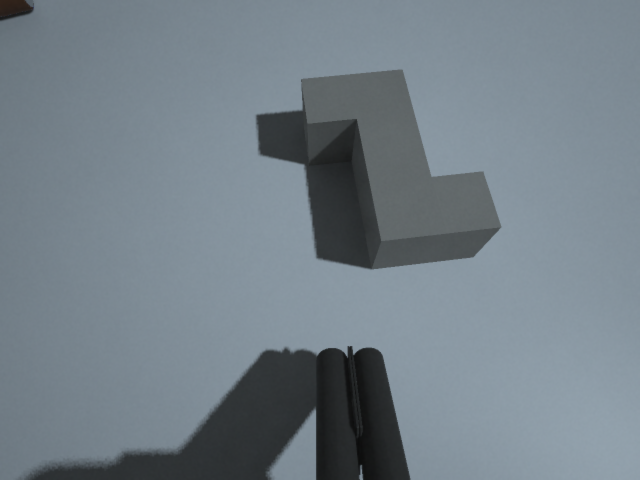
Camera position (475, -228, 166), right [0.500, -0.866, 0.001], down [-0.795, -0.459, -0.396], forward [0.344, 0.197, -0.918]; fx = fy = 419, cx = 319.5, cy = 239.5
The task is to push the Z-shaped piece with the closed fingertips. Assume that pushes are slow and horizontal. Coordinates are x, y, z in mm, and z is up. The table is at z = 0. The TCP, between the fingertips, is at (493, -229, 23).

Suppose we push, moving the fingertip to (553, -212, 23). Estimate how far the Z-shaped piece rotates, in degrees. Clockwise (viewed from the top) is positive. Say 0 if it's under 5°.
0

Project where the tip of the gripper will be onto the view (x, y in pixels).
(384, 207)

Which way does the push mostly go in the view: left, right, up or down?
up

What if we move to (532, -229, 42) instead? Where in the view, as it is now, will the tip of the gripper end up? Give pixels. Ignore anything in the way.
(411, 250)

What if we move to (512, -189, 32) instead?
(274, 256)
